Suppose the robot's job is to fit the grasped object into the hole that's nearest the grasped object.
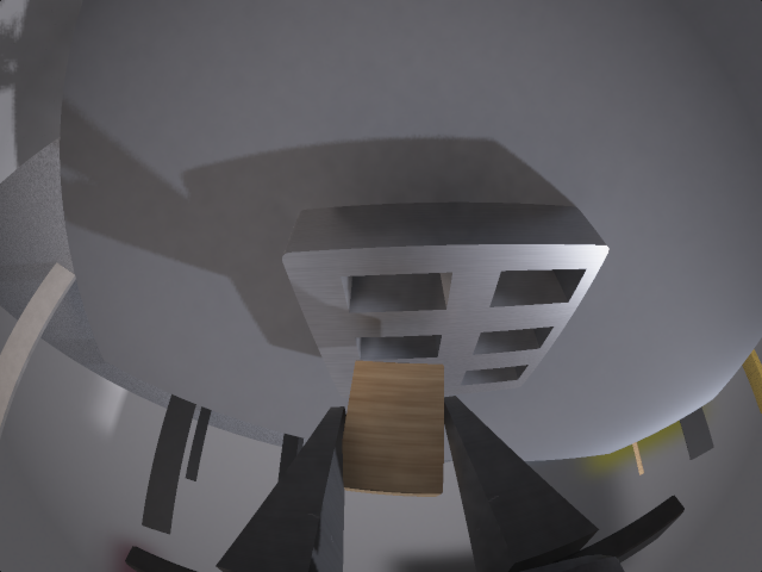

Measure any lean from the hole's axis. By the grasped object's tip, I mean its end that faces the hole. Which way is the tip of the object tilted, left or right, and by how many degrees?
Right, 5 degrees
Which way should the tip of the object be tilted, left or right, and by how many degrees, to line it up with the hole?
Left, 5 degrees
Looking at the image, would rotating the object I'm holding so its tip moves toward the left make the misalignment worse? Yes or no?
No
